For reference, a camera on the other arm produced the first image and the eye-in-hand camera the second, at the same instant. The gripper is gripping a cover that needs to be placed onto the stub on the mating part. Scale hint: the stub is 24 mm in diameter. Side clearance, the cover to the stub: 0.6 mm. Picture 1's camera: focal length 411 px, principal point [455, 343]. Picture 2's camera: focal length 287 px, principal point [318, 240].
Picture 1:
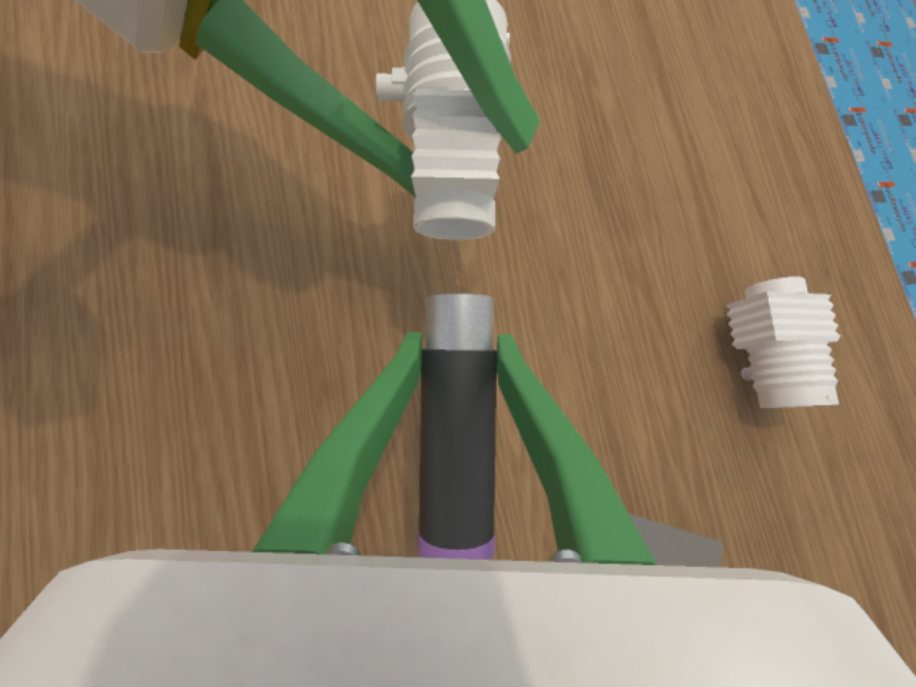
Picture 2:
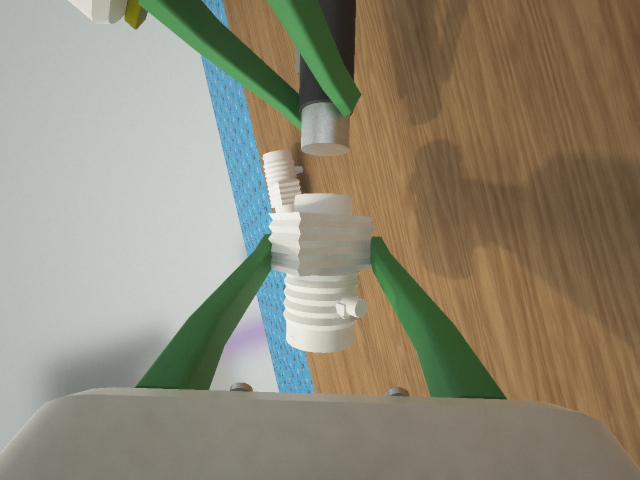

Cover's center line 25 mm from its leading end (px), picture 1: [455, 158]
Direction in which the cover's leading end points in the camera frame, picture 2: [0.02, -1.00, -0.04]
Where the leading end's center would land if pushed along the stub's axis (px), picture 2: [324, 148]
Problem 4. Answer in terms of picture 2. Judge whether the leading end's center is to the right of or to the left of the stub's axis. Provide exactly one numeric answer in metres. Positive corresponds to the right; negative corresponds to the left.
-0.0001
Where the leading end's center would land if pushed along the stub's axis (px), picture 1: [453, 297]
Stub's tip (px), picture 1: [460, 297]
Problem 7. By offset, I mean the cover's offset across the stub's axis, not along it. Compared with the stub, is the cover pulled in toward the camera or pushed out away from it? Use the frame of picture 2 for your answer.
Pulled in
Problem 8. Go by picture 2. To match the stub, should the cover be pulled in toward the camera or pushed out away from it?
Pushed out
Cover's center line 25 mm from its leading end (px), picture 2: [322, 247]
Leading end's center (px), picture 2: [323, 196]
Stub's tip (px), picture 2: [325, 150]
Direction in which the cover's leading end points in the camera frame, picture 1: [-0.02, 1.00, 0.01]
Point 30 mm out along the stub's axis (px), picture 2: [323, 210]
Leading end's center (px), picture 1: [454, 230]
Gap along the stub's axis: 0.0235 m
